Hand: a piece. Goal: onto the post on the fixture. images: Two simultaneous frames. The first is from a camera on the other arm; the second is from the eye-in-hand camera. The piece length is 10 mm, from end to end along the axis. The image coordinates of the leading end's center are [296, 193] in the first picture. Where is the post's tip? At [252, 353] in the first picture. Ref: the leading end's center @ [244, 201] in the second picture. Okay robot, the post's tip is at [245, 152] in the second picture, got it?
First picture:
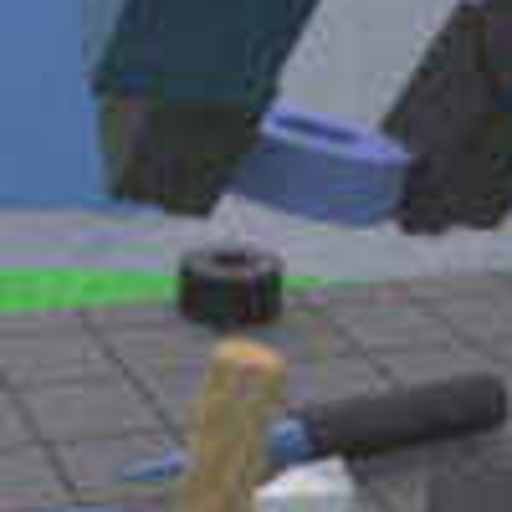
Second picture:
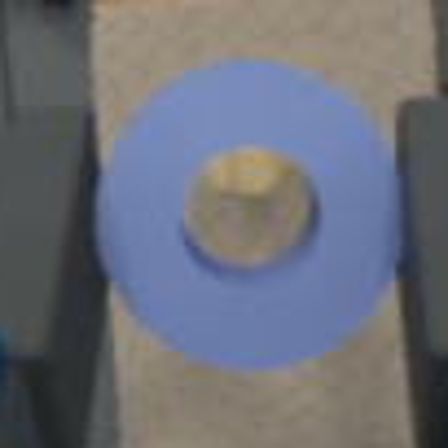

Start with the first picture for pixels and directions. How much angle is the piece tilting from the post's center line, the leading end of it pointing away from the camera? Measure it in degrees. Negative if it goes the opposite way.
-1
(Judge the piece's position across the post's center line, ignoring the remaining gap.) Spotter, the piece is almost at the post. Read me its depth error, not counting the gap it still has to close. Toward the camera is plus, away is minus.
+2 mm
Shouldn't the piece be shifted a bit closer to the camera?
No
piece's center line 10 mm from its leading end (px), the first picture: [315, 130]
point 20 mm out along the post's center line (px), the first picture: [281, 233]
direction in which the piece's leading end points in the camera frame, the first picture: [-0.22, 0.91, 0.36]
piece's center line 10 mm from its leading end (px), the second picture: [250, 217]
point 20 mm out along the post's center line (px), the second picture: [245, 174]
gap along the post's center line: 27 mm
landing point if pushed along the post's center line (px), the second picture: [245, 166]
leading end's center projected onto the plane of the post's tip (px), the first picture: [255, 358]
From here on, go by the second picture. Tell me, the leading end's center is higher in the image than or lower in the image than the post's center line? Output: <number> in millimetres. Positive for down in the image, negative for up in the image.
2
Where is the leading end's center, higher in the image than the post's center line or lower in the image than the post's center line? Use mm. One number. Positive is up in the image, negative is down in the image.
-2
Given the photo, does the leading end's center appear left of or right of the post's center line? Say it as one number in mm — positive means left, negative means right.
0
